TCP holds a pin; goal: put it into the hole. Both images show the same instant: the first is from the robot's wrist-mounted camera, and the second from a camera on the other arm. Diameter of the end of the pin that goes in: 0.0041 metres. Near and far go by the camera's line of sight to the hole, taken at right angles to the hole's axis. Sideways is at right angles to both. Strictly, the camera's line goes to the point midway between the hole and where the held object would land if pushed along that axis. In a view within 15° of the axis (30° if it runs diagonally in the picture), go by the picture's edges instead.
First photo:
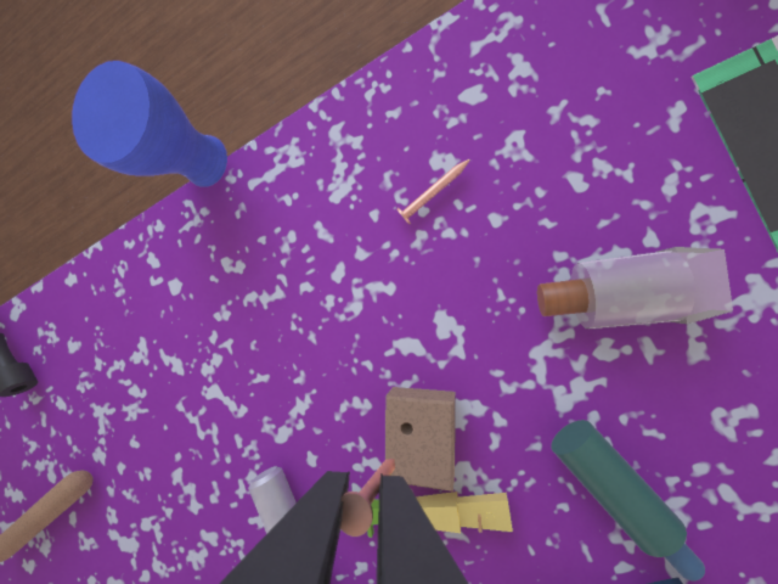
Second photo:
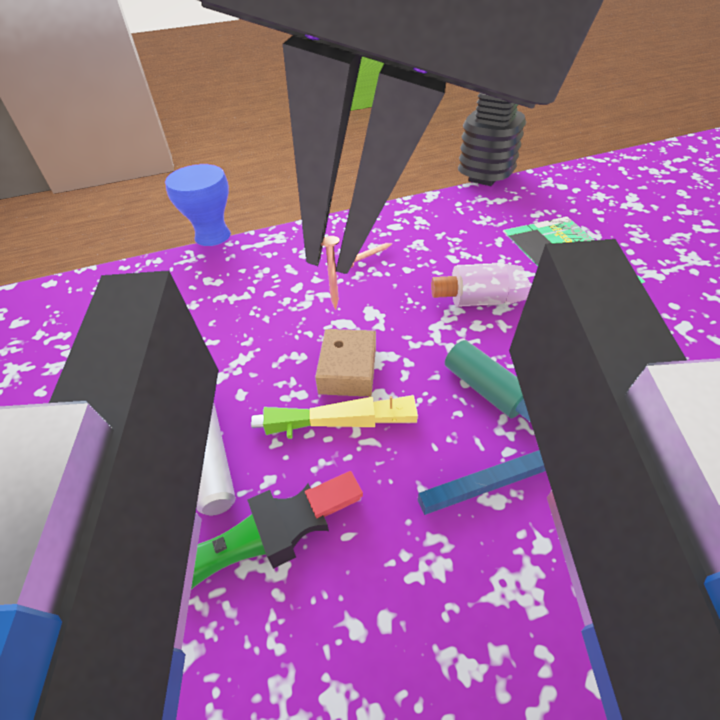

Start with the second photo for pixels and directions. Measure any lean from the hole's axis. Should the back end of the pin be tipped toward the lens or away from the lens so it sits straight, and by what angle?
Toward the lens, 9°

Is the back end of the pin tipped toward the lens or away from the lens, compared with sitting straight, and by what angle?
Away from the lens, 9°
